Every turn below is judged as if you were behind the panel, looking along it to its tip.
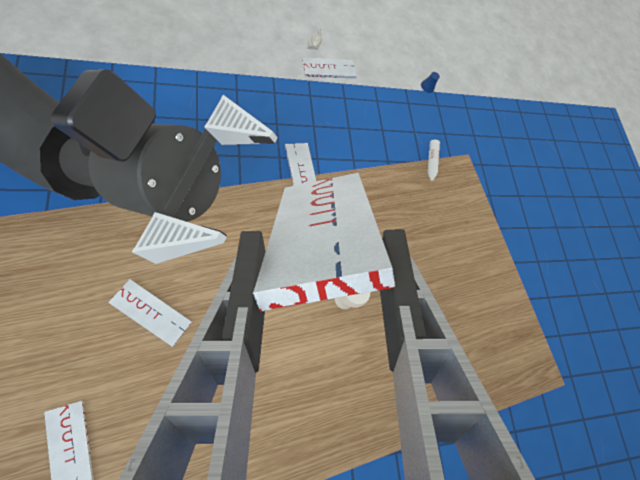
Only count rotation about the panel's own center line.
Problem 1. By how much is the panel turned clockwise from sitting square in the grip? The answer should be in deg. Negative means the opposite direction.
-11
